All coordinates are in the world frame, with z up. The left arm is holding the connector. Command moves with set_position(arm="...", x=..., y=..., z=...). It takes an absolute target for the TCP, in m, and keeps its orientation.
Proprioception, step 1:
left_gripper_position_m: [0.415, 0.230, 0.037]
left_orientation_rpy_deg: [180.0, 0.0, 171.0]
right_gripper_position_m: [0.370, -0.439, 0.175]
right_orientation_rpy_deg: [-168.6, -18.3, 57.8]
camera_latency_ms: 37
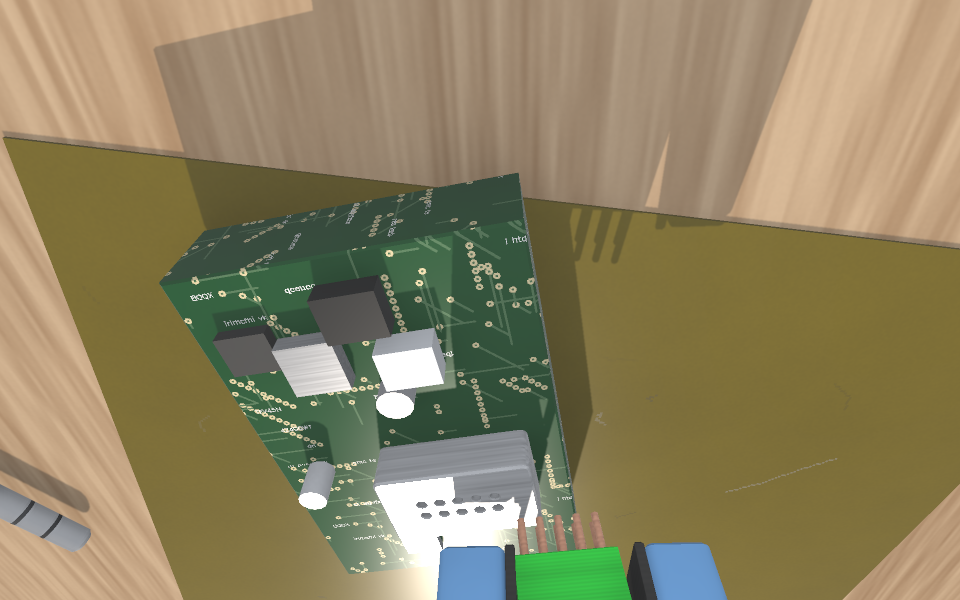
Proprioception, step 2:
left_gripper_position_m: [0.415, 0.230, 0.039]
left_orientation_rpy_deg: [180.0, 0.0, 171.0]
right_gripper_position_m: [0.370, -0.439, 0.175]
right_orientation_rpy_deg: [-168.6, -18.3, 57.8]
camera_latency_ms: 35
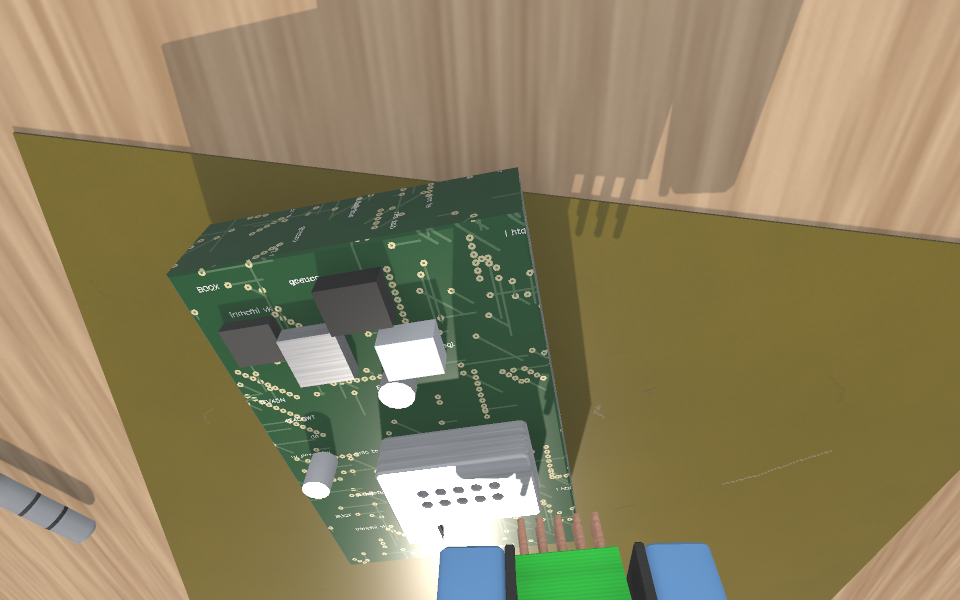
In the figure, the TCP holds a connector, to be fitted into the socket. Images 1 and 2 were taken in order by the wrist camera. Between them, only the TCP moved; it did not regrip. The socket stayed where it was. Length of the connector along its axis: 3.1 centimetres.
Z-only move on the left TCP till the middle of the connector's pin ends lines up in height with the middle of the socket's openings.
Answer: set_position(arm="left", x=0.415, y=0.230, z=0.036)

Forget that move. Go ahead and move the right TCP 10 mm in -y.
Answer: set_position(arm="right", x=0.370, y=-0.449, z=0.175)
